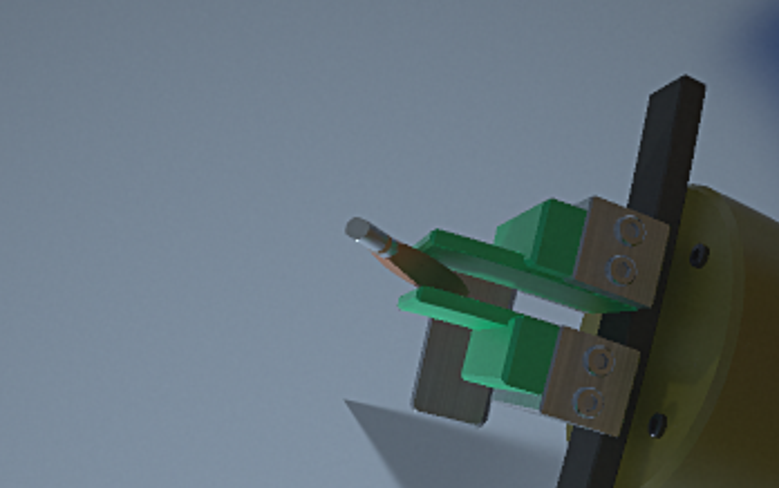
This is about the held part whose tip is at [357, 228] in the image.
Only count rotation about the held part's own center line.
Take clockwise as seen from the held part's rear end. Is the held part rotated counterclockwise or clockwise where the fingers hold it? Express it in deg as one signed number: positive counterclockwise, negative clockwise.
16
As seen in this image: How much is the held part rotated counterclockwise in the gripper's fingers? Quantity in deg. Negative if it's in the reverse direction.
-16
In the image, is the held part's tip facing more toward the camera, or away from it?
toward
